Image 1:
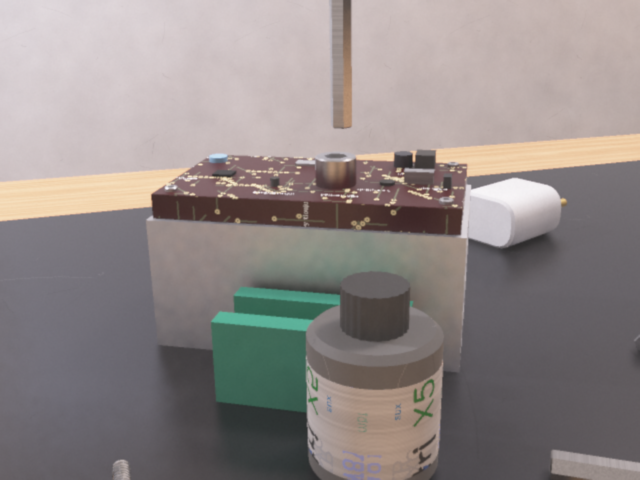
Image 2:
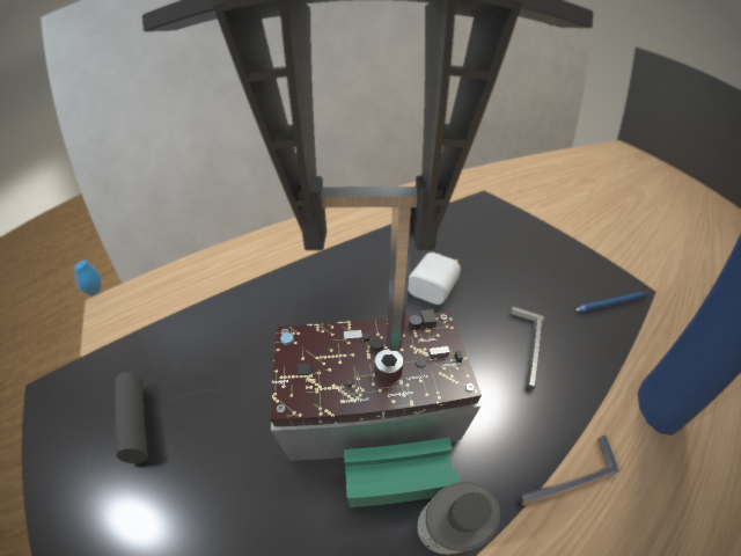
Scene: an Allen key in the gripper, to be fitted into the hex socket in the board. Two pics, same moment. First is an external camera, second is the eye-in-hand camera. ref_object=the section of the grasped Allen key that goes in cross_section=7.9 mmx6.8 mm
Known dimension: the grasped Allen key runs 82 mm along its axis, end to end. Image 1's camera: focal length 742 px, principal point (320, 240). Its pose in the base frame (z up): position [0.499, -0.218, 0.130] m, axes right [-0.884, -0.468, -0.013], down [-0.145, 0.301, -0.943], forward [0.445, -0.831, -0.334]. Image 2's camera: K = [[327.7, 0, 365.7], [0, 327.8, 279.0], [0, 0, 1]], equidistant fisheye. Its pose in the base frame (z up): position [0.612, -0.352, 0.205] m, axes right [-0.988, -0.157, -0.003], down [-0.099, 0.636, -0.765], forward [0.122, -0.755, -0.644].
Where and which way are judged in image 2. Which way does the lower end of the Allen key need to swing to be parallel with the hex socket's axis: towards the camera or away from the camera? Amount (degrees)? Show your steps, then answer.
If it were straight, the Allen key would be seen about 38° from end-on
It's seen about 39° from end-on
Its upper end leans 39 - 38 = 1° away from the camera, so its lower end points towards the camera
=> Away, 1°
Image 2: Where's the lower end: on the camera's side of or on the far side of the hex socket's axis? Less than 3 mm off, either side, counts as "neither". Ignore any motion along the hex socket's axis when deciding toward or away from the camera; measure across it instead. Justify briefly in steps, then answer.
Image 2: lower end at (394, 346), hex socket at (389, 360)
Image 1: lower end at (341, 127), hex socket at (335, 155)
Let g be the gap along the axis, d the offset away from image 2's camera, and s the offset to the right in image 2
s ≈ 1.8 mm
In image 2 it looks 7.0 mm out along the axis: 0.59 g + 0.81 d - 0.01 s = 7.0
In image 1 it looks 10.2 mm out along the axis: 0.97 g + 0.2 d - 0.1 s = 10.2
Solving: g = 10.5 mm, d = 1.0 mm
=> neither
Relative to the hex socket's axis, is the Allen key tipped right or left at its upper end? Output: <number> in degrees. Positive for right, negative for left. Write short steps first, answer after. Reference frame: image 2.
Lower end at (394, 346)
50 mm back along its center line: (400, 263)
If it were straight, that would be at (401, 264)
The difference has a component of 1.1 px left
At about 2.61 px/mm, that's 1.1 / 2.61 = 0.4 mm
Its upper end leans asin(0.4 / 50) = 0° that way
=> 0
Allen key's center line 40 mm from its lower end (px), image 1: (340, 9)
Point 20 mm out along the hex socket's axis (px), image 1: (335, 100)
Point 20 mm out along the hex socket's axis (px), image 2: (391, 335)
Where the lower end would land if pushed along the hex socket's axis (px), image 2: (392, 358)
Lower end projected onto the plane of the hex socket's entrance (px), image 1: (341, 155)
